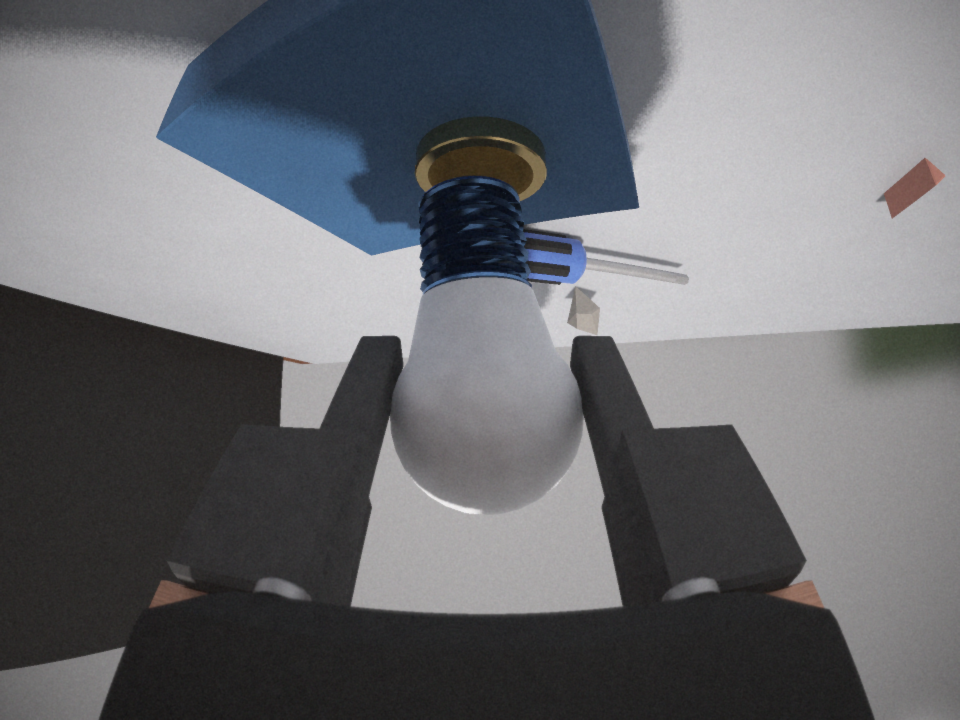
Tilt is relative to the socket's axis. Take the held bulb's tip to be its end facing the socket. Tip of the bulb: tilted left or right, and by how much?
Left by 4.6°
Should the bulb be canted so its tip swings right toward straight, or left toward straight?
Right
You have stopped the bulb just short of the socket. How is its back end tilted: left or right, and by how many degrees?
Right, 4.6°
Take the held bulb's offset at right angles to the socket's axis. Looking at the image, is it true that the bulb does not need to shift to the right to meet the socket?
No
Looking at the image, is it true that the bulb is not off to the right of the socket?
Yes
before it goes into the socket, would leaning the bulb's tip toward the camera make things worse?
no
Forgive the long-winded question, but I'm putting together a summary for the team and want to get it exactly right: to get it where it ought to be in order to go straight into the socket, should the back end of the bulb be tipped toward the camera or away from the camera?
Away
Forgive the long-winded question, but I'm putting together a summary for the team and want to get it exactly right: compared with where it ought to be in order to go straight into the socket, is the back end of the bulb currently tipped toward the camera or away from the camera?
Toward
